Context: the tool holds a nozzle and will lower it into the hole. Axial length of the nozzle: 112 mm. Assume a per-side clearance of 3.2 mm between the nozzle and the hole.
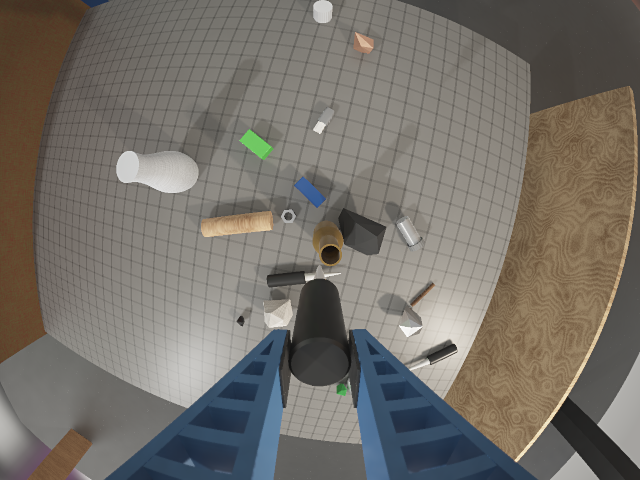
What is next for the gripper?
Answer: Shift the nozzle 10.6 mm right and 6.0 mm down in the image. Then slide it straight in.
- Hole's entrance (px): (330, 255)
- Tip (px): (319, 266)
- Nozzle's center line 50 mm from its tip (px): (319, 293)
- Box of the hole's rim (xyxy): [321, 245, 340, 264]
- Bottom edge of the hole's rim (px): (330, 264)
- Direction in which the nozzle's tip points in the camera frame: [0.00, -0.19, 0.98]

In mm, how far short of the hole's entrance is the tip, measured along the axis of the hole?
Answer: Hard to tell from nearly end-on: probably 59 to 85 mm. A side view would help.
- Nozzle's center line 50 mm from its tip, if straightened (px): (319, 292)
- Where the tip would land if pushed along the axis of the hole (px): (319, 248)
